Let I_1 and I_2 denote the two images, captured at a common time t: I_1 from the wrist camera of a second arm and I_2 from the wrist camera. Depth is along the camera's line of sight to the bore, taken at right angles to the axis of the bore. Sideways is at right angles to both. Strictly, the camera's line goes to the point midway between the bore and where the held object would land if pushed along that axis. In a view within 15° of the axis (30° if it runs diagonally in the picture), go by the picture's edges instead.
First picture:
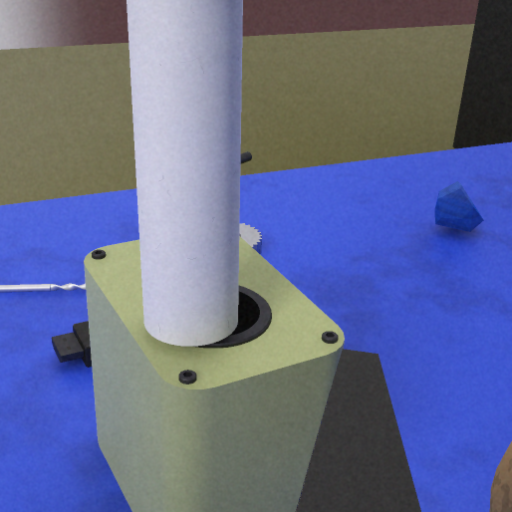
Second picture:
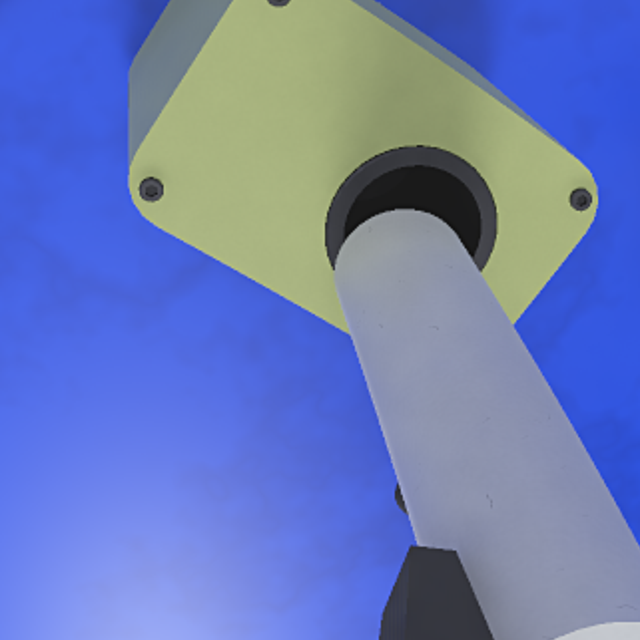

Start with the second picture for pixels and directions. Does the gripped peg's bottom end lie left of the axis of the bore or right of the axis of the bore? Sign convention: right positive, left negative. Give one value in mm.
-5.5

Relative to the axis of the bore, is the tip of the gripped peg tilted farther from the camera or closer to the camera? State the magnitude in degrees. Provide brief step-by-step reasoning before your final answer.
If it were straight, the gripped peg would be seen about 28° from end-on
It's seen about 27° from end-on
Its tail end leans 28 - 27 = 1° closer to the camera, so its tip points farther from the camera
=> 1 deg farther

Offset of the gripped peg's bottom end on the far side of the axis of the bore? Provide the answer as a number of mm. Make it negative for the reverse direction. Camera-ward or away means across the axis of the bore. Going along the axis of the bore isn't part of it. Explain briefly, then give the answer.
The second picture: tip at [400, 272], bore at [413, 232]
The first picture: tip at [191, 320], bore at [212, 310]
Let g be the gap along the axis, d the offset away from the second picture's camera, and s the offset to the right in the second picture
s ≈ -5.5 mm
In the second picture it looks 4.9 mm out along the axis: 0.44 g + 0.9 d + 0.03 s = 4.9
In the first picture it looks -2.5 mm out along the axis: 0.85 g - 0.53 d = -2.5
Solving: g = 0.4 mm, d = 5.4 mm
=> 5.4

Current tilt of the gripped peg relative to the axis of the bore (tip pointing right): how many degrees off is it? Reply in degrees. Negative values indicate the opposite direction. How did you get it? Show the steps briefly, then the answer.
Tip at [400, 272]
50 mm back along its center line: [470, 422]
If it were straight, that would be at [478, 423]
The difference has a component of 6.4 px left
At about 7.16 px/mm, that's 6.4 / 7.16 = 0.9 mm
Its tail end leans asin(0.9 / 50) = 1° that way, so its tip points right
=> 1
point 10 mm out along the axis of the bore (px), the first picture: [213, 277]
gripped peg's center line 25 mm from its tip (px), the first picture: [189, 232]
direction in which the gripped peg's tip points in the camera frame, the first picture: [-0.02, 0.88, 0.48]
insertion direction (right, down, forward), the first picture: [-0.04, 0.87, 0.49]
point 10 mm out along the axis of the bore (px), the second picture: [427, 255]
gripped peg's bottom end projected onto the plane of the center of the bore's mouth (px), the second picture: [400, 271]
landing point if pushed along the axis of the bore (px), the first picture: [191, 321]

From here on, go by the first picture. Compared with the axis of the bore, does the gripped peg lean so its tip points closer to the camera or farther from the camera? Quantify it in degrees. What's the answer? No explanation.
1 deg closer

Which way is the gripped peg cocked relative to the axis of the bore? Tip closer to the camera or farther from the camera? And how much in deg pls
1 deg closer

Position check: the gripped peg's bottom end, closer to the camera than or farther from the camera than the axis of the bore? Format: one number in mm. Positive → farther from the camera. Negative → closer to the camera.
-5.4
